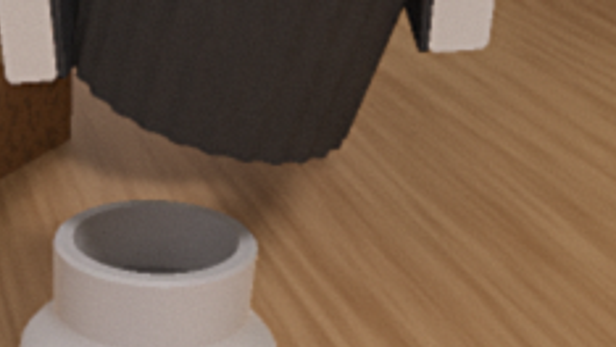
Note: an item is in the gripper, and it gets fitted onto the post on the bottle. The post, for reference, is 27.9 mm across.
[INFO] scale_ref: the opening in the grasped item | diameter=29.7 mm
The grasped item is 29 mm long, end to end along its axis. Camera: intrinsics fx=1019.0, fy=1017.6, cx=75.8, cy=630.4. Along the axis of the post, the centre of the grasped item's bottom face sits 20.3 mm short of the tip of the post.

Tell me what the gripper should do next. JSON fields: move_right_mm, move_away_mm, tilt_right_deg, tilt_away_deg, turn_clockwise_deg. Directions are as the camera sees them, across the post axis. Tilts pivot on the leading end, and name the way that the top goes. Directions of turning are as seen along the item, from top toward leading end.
{"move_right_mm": -5.4, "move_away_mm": 2.8, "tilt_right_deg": -13, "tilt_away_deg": 7, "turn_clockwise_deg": 0}
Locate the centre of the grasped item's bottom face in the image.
(210, 84)
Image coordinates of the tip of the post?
(155, 237)
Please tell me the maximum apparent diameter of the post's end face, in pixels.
195
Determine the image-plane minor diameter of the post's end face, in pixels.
81
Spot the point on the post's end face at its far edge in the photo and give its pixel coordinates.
(160, 200)
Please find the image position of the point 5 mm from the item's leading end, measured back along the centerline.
(223, 41)
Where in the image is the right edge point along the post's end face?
(253, 242)
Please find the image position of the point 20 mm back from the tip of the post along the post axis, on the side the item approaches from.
(166, 78)
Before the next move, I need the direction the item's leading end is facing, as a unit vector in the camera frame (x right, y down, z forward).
[-0.22, 0.60, 0.77]
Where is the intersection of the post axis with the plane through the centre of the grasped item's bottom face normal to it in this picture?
(166, 75)
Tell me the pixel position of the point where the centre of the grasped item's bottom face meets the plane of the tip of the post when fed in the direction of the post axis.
(194, 248)
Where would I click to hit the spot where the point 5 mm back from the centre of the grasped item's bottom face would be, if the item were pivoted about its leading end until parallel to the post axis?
(214, 38)
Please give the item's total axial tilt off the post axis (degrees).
14
